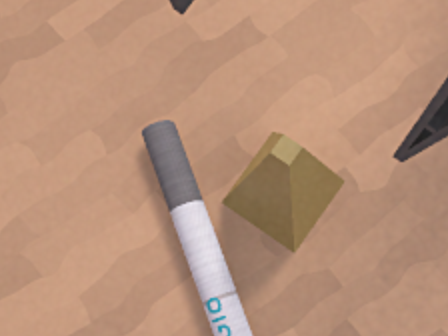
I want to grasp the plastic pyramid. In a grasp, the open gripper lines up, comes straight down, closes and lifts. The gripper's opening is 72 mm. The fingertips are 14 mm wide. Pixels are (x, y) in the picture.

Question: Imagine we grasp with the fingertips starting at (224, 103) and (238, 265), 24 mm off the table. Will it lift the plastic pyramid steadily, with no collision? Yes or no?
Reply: No
